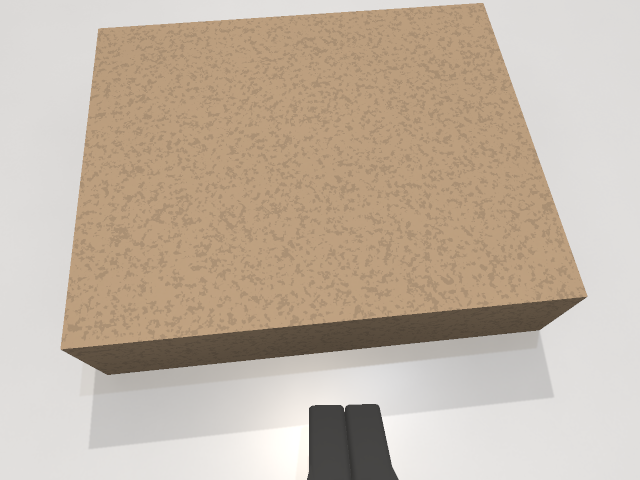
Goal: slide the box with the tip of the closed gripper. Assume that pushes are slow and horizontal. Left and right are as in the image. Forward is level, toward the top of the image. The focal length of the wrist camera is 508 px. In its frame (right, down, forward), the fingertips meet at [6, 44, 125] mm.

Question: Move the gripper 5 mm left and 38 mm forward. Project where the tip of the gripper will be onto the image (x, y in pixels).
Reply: [324, 276]

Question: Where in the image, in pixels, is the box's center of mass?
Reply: [310, 173]

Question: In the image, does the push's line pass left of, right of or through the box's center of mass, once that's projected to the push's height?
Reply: Through it

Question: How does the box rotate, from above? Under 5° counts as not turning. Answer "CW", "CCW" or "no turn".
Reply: no turn

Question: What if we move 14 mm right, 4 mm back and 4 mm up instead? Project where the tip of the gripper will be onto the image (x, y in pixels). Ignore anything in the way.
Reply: [403, 433]

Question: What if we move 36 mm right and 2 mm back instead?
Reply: [489, 426]
